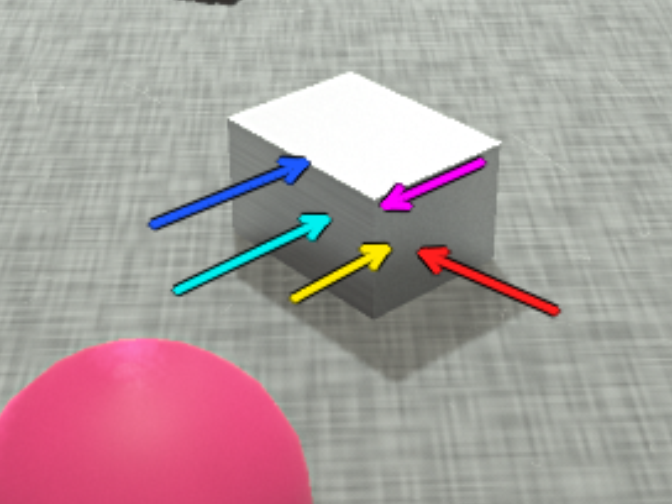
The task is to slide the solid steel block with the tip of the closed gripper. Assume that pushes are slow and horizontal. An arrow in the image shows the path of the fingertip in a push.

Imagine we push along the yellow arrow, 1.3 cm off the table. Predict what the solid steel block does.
It slides, and turns counterclockwise by about 30° (seen from above).

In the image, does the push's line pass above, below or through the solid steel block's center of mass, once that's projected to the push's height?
Below it

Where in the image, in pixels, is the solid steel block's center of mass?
(361, 188)

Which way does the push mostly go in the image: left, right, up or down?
right

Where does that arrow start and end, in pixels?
From (294, 298) to (385, 248)
